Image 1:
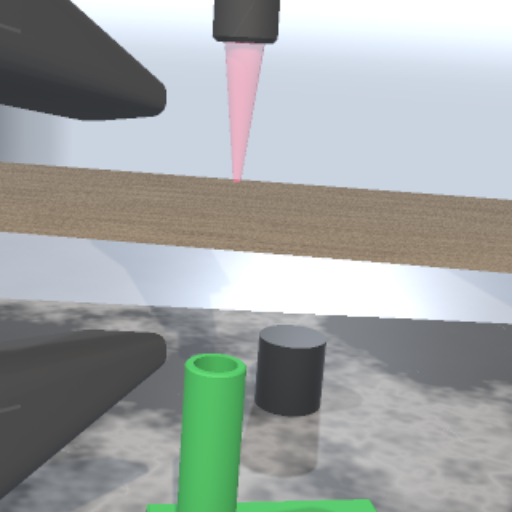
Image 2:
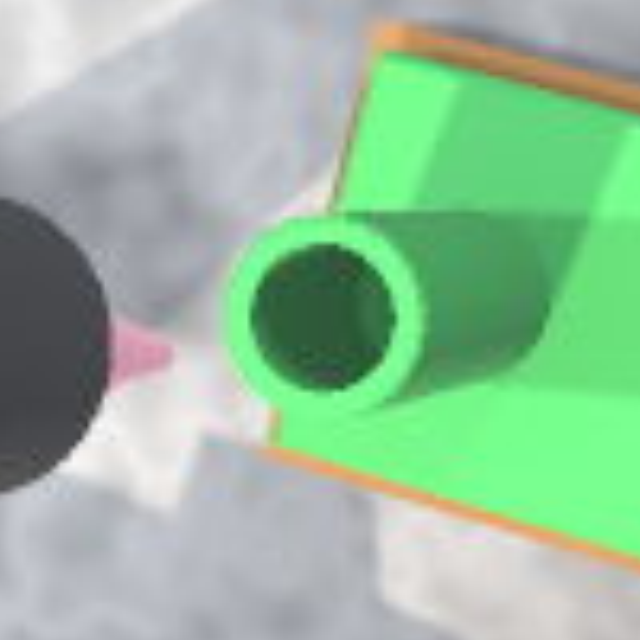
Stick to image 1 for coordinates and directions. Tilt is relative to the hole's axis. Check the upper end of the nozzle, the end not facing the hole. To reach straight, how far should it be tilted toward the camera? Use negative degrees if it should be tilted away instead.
4°
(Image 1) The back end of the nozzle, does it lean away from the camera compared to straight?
Yes
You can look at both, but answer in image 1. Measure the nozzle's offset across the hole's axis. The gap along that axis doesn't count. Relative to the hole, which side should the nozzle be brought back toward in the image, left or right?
Left
